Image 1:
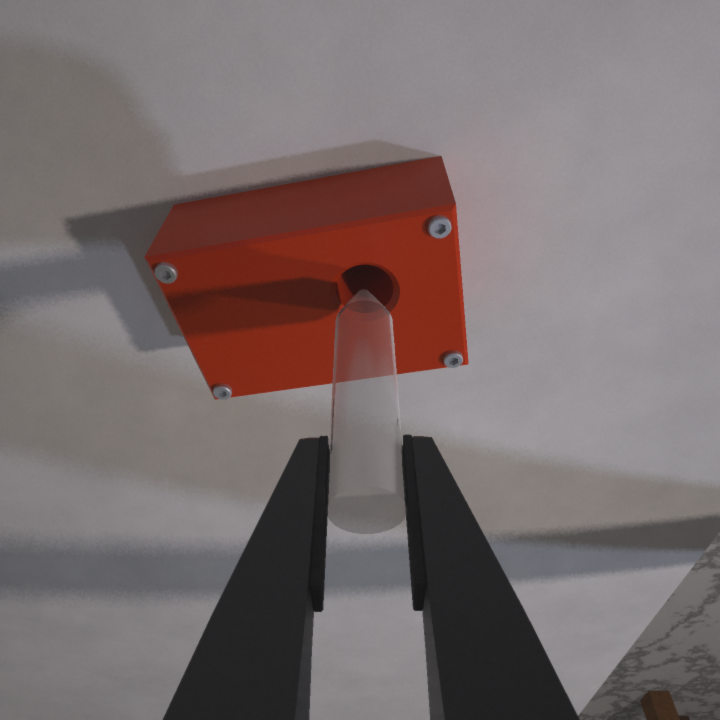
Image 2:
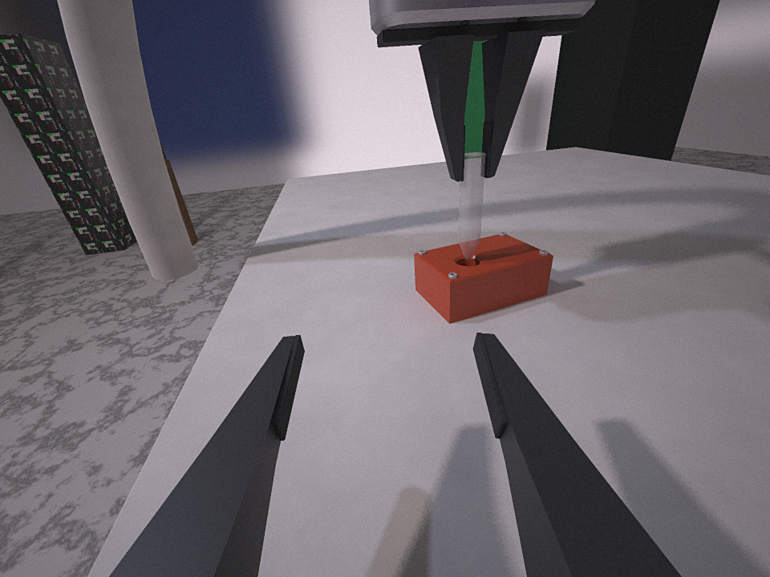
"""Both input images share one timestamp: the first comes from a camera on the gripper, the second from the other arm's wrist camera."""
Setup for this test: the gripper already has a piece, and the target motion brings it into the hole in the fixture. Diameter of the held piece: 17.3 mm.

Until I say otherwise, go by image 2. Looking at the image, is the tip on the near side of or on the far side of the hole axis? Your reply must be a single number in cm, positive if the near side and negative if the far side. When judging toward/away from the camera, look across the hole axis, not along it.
-0.01
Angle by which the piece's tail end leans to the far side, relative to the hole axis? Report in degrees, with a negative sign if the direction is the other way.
0
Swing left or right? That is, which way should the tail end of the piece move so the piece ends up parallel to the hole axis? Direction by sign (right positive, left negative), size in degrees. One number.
0
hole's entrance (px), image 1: (364, 293)
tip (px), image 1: (363, 294)
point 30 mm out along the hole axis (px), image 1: (365, 352)
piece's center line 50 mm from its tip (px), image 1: (365, 405)
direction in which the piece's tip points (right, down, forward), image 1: [0.00, -0.65, 0.76]
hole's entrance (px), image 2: (468, 260)
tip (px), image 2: (468, 259)
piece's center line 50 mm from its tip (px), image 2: (471, 198)
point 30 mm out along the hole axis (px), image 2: (469, 225)
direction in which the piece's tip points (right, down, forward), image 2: [0.08, 0.88, 0.48]
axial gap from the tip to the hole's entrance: 0.11 cm
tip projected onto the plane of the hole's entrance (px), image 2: (468, 260)
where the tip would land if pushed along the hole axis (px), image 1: (363, 293)
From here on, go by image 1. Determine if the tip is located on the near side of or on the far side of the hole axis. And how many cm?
0.00 cm
